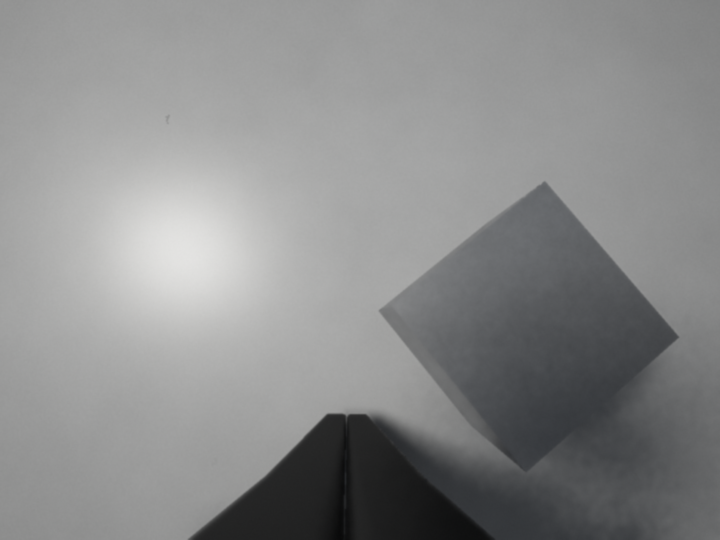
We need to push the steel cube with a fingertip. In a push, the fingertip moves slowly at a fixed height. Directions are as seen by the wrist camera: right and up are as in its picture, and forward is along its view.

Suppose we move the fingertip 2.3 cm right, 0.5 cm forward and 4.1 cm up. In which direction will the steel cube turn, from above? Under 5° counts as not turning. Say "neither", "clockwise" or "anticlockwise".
clockwise
